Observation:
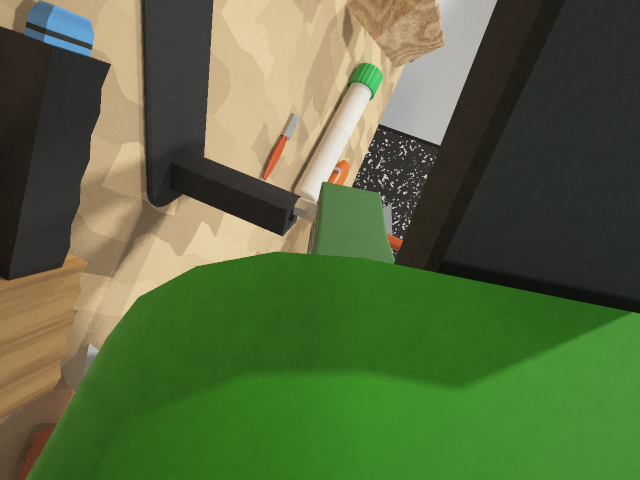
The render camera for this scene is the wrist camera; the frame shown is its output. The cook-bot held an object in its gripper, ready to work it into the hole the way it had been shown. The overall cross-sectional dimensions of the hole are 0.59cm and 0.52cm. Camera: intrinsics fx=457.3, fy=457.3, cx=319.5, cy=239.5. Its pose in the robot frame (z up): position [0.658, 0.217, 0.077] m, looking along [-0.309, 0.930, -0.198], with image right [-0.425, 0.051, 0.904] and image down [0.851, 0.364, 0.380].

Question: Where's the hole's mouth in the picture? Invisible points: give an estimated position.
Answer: (292, 216)

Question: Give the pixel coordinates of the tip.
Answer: (297, 205)

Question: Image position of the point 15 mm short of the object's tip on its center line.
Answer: (351, 226)

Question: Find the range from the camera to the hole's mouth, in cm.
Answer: 13.4 cm

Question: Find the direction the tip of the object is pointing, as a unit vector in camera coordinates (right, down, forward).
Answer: [-0.92, -0.36, 0.17]

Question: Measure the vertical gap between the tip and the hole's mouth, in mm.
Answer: 5

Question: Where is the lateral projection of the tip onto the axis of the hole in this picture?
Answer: (306, 222)

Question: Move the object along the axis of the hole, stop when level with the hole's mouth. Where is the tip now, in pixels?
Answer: (281, 199)

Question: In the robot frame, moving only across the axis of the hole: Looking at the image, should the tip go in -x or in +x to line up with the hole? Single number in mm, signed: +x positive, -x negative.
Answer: -3

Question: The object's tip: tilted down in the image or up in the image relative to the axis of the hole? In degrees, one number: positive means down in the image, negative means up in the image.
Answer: 1

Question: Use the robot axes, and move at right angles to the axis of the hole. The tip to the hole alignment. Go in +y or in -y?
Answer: +y

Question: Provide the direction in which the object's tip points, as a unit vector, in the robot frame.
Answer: [0.03, -0.02, -1.00]

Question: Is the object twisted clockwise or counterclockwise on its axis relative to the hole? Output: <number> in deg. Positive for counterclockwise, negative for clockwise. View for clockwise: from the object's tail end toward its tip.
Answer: -24

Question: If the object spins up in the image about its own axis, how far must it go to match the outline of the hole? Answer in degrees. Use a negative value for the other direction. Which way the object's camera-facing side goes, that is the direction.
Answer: -24

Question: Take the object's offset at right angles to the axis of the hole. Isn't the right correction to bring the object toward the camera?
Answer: No

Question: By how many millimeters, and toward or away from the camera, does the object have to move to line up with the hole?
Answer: 16 mm away from the camera.

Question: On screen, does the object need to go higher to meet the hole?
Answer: No

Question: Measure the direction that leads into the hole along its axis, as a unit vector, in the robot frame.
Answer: [0.00, 0.00, -1.00]
